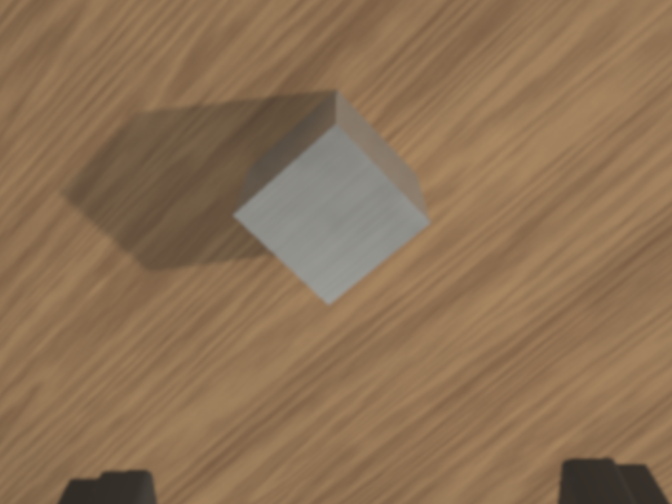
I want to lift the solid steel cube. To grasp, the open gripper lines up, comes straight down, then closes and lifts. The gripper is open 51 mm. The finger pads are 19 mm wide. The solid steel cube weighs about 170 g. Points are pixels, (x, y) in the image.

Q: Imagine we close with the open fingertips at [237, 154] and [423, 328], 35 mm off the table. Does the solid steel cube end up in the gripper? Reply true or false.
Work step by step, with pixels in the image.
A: Way in: clear.
Between the pads: nothing. They close 7 mm short of it.
Answer: false
